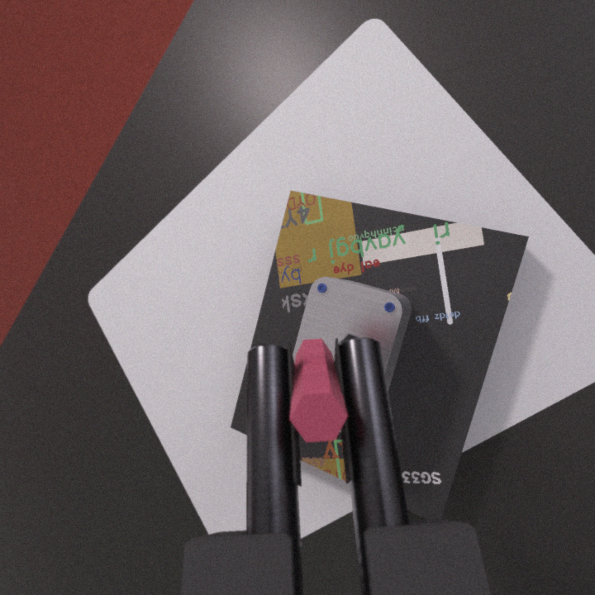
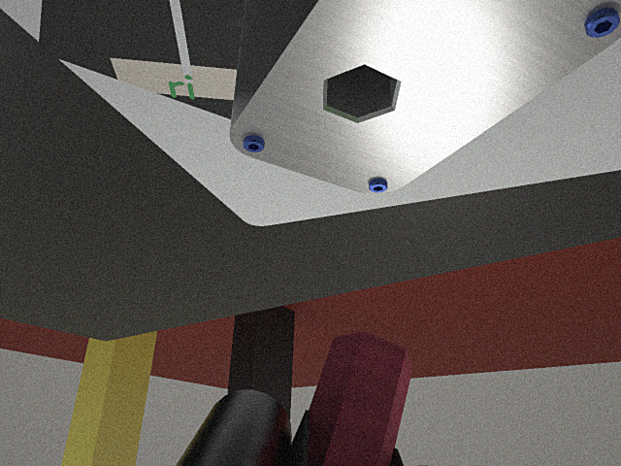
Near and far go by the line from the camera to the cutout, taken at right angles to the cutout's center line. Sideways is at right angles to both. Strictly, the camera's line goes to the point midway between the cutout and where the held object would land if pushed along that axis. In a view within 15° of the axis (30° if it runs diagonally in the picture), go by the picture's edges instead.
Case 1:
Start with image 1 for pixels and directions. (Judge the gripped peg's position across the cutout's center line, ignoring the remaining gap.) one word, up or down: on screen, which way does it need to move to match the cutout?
down

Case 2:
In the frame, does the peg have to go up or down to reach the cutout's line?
It has to go down in the frame.

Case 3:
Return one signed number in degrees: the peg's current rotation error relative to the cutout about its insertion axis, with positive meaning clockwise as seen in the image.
-19

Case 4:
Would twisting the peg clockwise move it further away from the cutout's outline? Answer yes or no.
No

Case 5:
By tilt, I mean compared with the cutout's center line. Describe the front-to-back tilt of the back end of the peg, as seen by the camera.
Leaning toward the camera

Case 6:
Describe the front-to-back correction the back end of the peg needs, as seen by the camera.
Leaning away from the camera

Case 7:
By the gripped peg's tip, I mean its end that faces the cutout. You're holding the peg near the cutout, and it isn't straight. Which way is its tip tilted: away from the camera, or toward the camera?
away

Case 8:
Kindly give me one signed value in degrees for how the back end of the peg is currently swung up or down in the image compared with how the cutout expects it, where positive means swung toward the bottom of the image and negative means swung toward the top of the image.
+16°

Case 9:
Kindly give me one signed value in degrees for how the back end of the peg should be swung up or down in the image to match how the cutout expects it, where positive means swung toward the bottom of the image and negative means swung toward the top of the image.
-16°

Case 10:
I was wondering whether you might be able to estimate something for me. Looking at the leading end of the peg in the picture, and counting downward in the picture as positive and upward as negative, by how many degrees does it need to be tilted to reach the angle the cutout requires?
+16°
